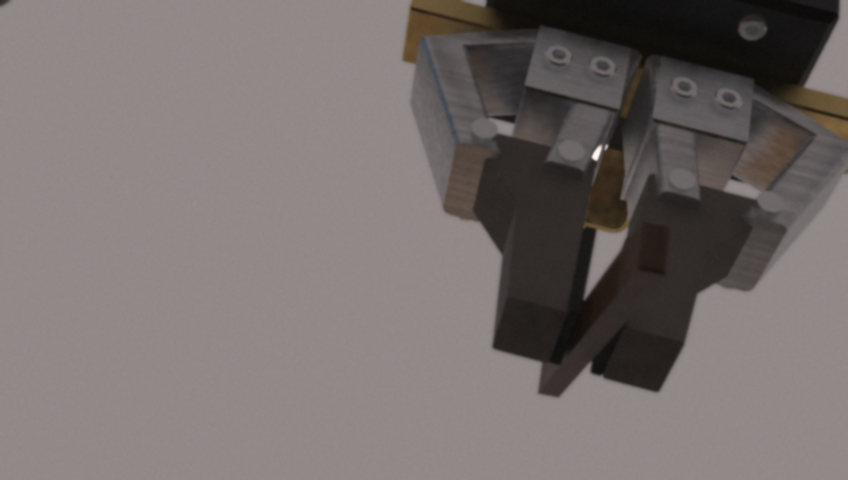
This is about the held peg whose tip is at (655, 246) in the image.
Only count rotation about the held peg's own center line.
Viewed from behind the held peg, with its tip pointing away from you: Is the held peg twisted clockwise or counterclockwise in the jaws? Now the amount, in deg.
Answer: 5 deg clockwise
